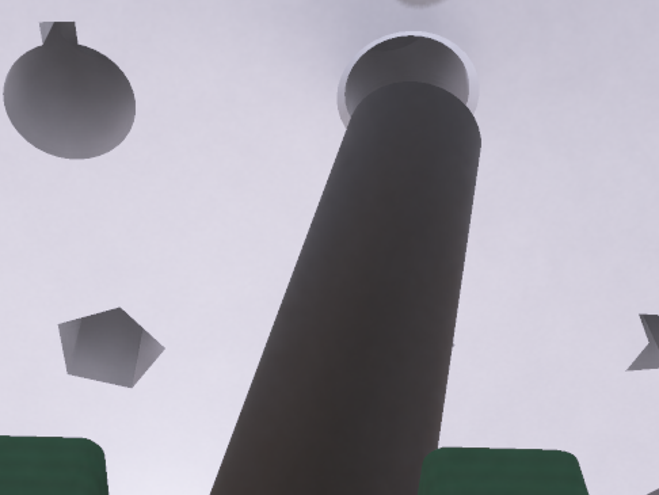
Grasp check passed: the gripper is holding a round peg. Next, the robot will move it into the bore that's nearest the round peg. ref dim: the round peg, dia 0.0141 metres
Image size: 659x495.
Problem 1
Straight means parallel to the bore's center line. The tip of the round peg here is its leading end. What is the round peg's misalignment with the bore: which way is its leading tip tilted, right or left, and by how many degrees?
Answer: Right, 13 degrees
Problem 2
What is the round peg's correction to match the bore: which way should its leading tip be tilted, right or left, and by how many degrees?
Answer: Left, 13 degrees
